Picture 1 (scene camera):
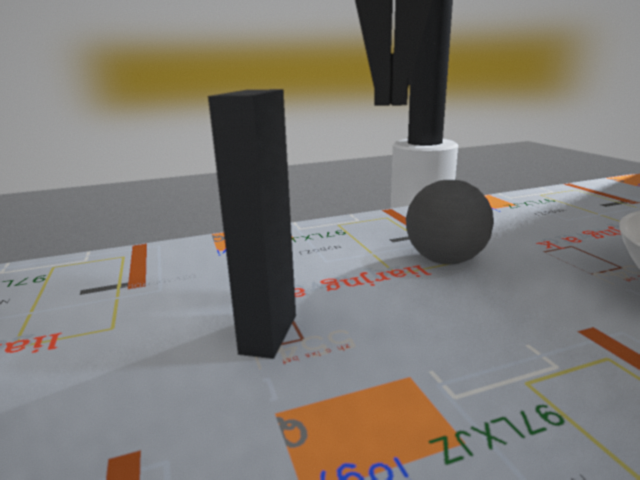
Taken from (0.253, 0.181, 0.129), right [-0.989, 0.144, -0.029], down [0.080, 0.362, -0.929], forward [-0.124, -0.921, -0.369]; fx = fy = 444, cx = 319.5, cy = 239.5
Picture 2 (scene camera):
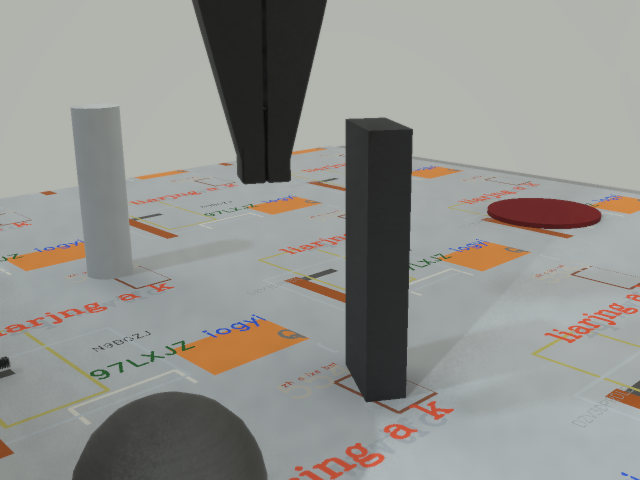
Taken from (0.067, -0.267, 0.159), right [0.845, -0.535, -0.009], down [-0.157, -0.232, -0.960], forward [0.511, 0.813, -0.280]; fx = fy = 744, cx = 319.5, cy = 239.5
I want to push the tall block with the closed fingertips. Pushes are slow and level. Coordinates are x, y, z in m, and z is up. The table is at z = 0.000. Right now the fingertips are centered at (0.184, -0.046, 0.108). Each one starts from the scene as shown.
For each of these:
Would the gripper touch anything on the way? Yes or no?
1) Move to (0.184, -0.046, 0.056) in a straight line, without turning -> No
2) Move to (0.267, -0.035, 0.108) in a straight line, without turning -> Yes
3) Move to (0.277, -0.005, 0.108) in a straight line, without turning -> Yes
